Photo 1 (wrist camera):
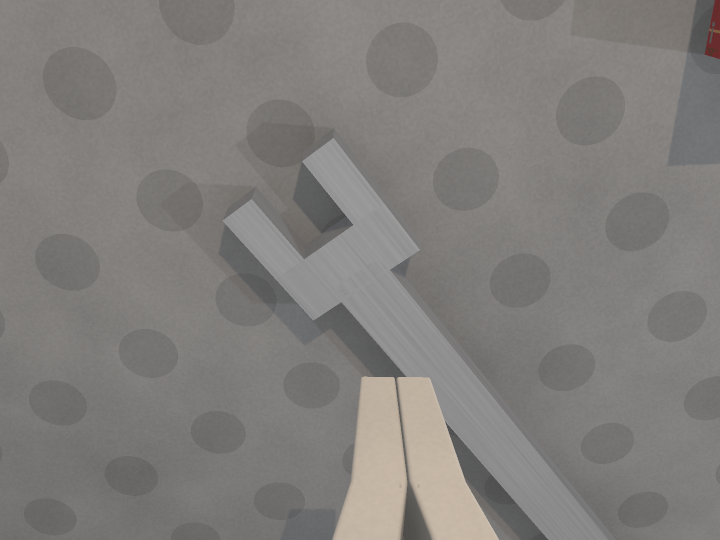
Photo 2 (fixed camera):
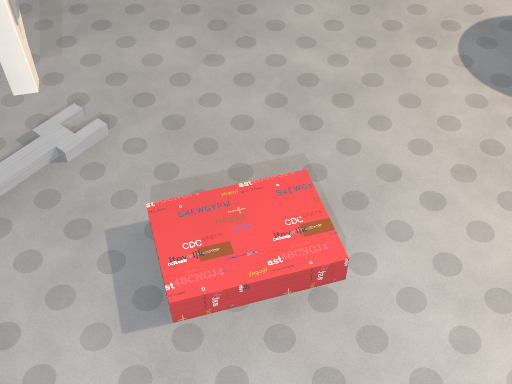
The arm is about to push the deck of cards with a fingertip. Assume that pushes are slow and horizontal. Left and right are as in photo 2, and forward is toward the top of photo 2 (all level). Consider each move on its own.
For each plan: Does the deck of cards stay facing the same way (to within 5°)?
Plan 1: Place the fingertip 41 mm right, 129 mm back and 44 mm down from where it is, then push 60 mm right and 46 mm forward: Yes.
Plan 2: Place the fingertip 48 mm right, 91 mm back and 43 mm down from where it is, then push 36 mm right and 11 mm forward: Yes.
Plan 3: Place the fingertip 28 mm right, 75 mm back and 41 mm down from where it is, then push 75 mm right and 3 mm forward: Yes.
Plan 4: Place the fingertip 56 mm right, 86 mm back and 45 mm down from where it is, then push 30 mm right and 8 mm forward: Yes.
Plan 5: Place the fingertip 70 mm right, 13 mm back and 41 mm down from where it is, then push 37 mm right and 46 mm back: Yes.
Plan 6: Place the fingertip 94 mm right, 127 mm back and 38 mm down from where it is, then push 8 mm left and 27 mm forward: No.
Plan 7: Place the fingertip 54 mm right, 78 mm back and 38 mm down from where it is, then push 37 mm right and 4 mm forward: Yes.
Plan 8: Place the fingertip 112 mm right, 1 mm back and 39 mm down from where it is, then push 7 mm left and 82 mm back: No.
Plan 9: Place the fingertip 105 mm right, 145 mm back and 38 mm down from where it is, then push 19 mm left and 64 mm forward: No.
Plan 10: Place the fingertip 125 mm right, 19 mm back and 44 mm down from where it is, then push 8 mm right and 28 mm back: No.
